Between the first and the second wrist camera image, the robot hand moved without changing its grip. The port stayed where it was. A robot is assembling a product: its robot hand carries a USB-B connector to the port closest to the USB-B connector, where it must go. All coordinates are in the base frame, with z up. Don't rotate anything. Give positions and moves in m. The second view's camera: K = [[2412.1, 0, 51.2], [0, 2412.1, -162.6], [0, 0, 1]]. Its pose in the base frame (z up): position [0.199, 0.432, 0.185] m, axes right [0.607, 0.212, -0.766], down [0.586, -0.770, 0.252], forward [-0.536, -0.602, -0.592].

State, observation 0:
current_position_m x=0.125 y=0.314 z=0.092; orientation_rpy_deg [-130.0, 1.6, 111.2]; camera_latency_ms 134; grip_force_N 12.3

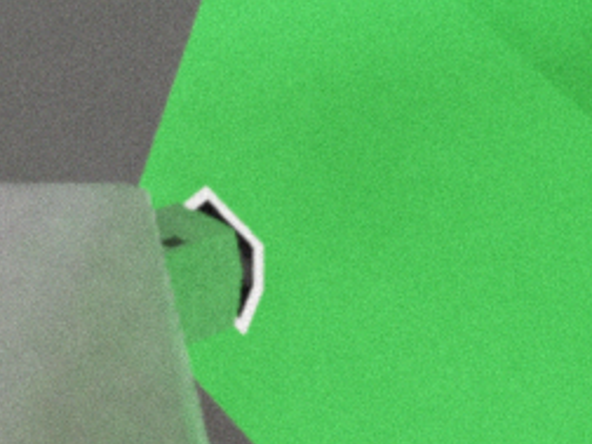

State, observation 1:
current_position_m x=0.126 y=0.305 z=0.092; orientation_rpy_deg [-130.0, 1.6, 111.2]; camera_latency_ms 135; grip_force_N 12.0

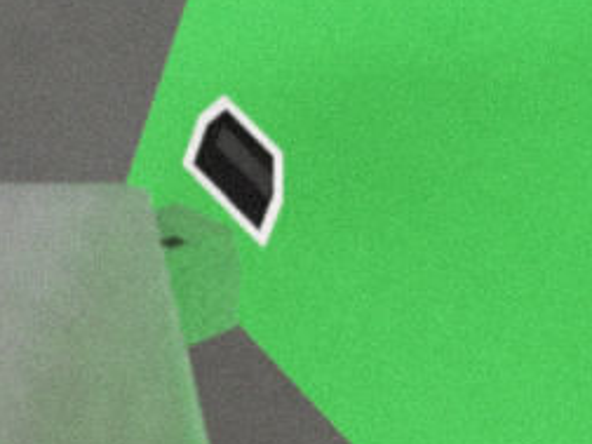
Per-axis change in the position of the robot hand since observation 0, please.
x=0.001 y=-0.009 z=0.000

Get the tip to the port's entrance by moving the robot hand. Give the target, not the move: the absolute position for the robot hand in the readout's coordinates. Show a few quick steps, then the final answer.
Now at x=0.126 y=0.305 z=0.092
Move by x=-0.007 y=-0.001 z=-0.010
x: 0.126 - 0.007 = 0.119
y: 0.305 - 0.001 = 0.304
z: 0.092 - 0.010 = 0.082
Final answer: x=0.119 y=0.304 z=0.082

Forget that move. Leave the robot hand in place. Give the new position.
x=0.126 y=0.305 z=0.092
